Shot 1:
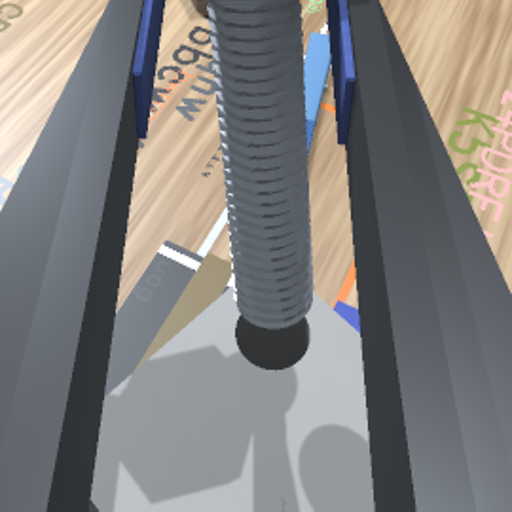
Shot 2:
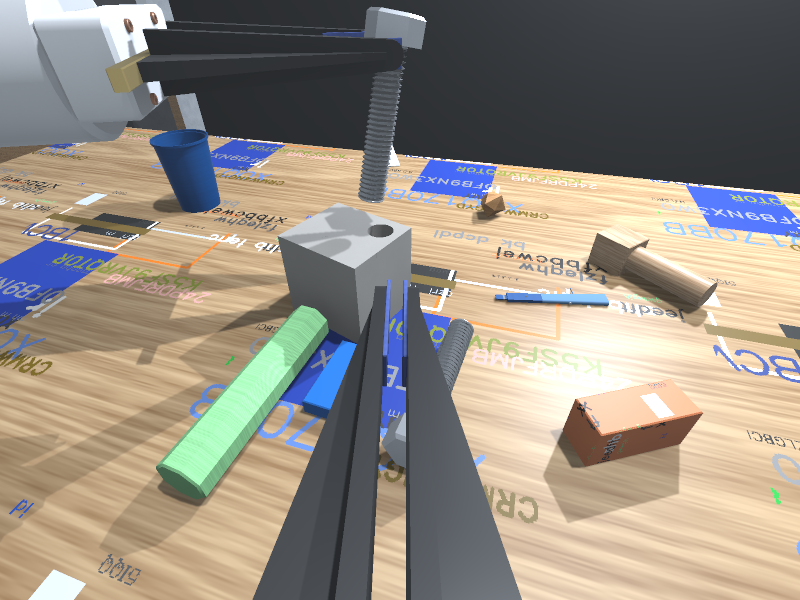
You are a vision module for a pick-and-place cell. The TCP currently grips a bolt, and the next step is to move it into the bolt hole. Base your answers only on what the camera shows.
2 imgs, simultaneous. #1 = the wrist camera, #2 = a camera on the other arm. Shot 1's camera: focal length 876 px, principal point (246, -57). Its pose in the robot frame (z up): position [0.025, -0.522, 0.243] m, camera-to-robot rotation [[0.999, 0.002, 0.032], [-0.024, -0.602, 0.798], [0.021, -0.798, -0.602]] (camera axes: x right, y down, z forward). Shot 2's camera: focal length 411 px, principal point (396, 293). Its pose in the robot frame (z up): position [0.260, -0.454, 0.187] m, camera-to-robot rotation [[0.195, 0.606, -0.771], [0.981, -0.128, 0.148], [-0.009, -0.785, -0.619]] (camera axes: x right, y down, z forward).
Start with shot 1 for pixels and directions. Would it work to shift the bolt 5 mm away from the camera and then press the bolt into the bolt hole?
Not yet. Swing the bolt's upper end 5.8 degrees right and 10.6 degrees towards the camera, pivoting on its lower end. Then make that move, and slide it straight in.
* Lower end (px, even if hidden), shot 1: (274, 298)
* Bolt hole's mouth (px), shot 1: (272, 332)
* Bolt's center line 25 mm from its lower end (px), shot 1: (267, 202)
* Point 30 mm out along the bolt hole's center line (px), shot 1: (278, 252)
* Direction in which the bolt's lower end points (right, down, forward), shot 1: [0.06, 0.90, 0.44]
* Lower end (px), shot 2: (371, 198)
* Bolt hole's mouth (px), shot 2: (380, 230)
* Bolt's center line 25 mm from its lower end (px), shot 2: (377, 155)
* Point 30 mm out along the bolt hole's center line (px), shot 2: (378, 185)
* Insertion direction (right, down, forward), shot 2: [0.01, 0.79, 0.62]
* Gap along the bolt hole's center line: 22 mm
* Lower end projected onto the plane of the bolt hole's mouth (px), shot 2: (372, 230)
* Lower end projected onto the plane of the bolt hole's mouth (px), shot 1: (270, 354)
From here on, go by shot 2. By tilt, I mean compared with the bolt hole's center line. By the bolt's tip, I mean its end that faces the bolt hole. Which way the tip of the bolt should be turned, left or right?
It should be turned to the right.
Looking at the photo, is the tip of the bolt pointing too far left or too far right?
It's pointing too far left.
